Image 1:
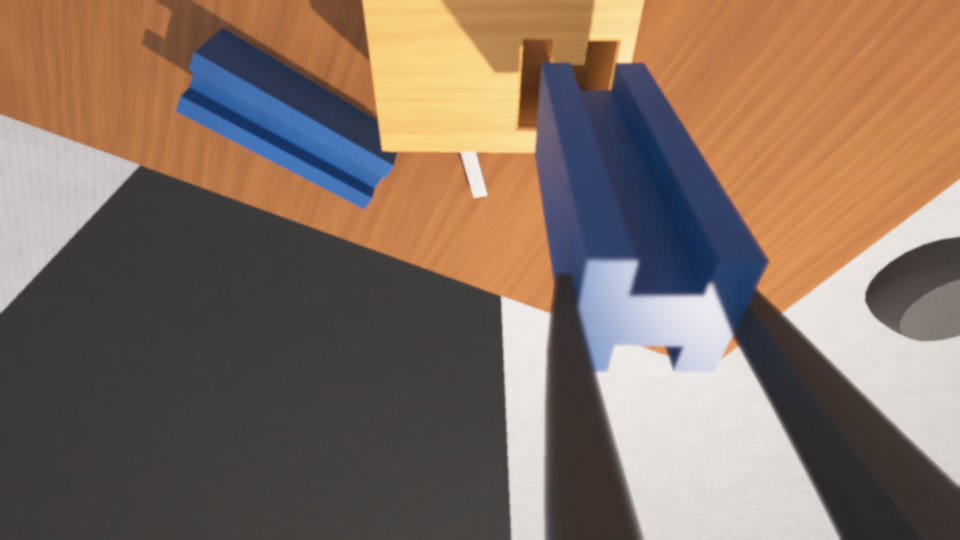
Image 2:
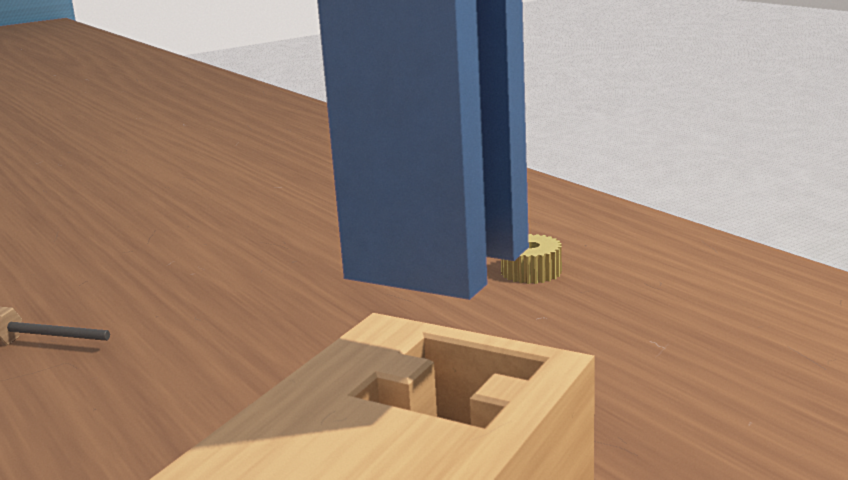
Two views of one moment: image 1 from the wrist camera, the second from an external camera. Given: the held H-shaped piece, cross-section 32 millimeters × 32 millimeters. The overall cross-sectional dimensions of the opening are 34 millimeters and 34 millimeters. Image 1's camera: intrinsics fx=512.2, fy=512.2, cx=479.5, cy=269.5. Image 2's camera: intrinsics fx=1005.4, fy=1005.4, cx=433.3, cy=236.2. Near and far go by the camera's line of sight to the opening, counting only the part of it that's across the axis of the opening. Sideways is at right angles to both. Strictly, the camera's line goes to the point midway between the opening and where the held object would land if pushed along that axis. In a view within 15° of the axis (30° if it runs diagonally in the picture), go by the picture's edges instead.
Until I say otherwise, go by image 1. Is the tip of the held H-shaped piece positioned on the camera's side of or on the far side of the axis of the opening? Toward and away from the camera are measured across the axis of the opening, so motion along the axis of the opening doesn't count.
Camera's side
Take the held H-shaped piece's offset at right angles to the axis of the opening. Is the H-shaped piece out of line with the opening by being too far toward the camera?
Yes
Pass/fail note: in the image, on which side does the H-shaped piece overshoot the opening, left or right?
Right
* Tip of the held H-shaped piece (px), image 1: (585, 110)
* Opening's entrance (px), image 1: (565, 87)
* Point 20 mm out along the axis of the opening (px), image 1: (571, 111)
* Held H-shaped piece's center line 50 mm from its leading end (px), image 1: (614, 194)
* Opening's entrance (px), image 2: (451, 375)
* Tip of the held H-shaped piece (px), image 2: (438, 263)
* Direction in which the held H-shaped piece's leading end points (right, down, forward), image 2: [0.06, 0.93, 0.35]
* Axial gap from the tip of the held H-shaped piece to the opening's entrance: 27 mm
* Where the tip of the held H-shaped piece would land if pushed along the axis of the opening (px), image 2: (444, 367)
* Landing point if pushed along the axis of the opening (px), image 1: (574, 78)
